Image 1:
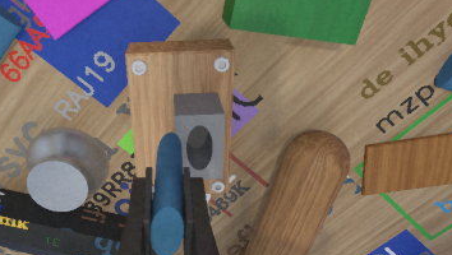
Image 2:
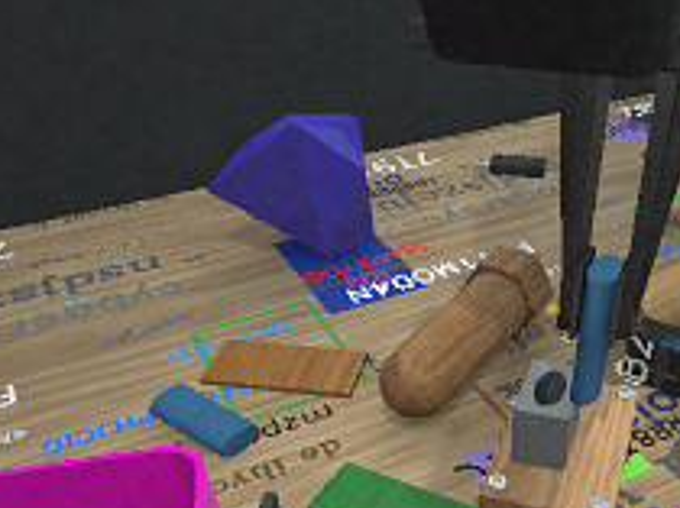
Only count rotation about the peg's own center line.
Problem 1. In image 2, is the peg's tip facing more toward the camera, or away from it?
away
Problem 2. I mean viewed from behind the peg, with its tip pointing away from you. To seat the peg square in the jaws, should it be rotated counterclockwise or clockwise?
counterclockwise
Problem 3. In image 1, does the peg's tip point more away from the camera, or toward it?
away
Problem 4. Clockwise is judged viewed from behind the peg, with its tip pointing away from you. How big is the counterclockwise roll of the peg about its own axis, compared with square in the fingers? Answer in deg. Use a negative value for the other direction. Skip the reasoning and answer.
-4
